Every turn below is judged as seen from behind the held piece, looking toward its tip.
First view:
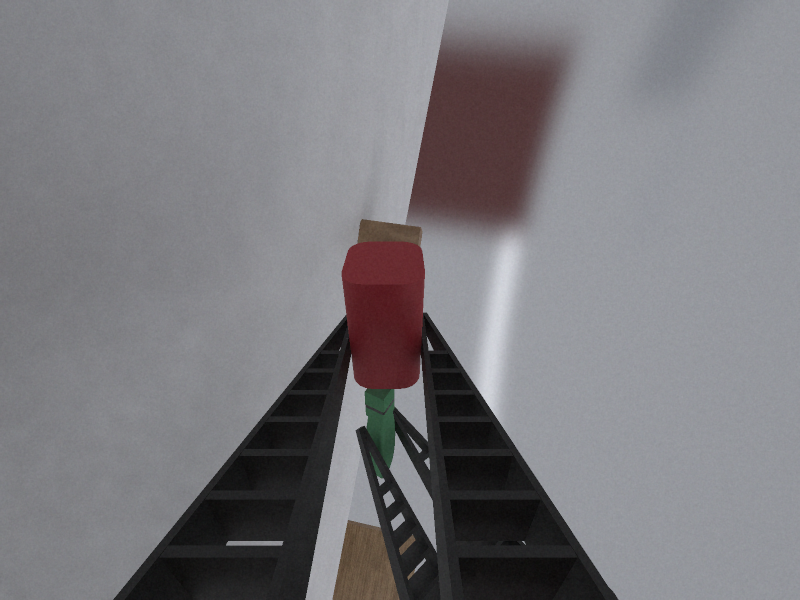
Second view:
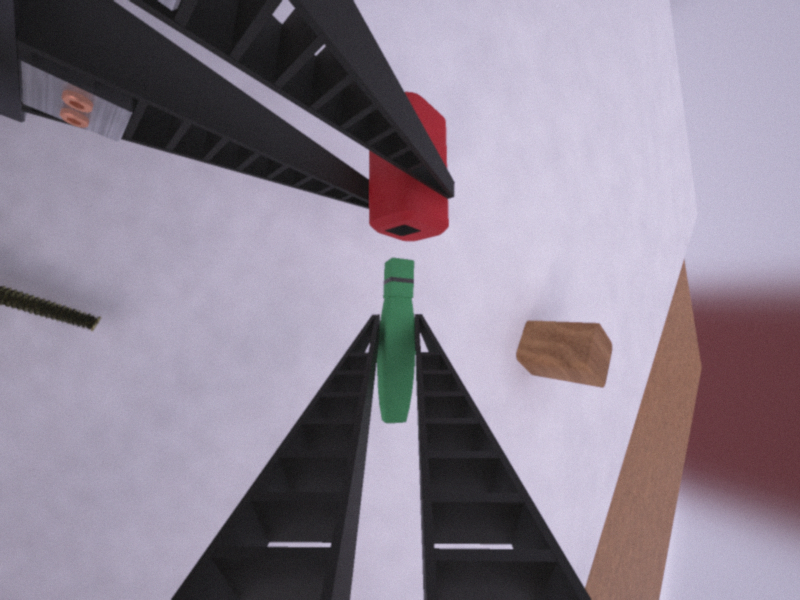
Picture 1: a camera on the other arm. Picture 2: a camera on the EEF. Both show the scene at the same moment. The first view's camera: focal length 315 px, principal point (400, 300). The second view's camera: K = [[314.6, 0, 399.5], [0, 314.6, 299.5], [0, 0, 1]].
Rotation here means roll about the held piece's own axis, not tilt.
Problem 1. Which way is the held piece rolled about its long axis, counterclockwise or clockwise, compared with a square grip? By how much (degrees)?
clockwise, 22 degrees
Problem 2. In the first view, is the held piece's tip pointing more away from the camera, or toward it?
toward
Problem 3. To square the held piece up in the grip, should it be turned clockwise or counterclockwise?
counterclockwise
